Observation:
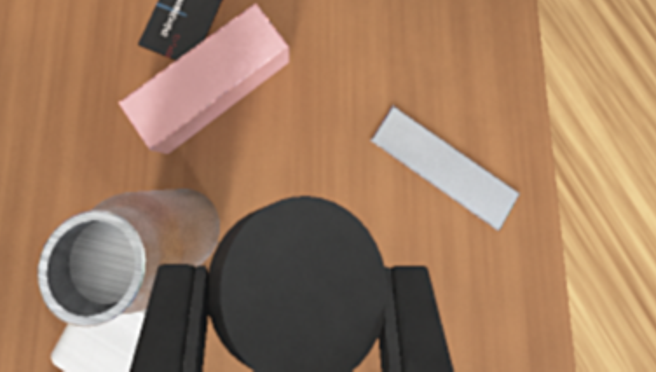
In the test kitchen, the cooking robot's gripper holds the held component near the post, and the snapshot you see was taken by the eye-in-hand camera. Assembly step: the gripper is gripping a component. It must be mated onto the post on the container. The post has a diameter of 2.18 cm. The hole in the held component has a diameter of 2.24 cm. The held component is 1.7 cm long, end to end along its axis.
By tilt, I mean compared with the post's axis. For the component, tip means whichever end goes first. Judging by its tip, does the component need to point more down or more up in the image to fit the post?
up
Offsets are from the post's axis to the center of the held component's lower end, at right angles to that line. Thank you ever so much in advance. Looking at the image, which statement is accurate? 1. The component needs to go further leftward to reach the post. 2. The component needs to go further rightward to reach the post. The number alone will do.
1
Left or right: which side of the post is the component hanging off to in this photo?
right
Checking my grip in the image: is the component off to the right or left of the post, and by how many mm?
Right, 39.0 mm
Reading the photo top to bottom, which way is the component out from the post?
Toward the bottom
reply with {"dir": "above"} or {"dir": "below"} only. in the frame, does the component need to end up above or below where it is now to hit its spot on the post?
{"dir": "above"}
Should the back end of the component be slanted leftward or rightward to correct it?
It should be slanted leftward.
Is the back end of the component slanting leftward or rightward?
It slants rightward.
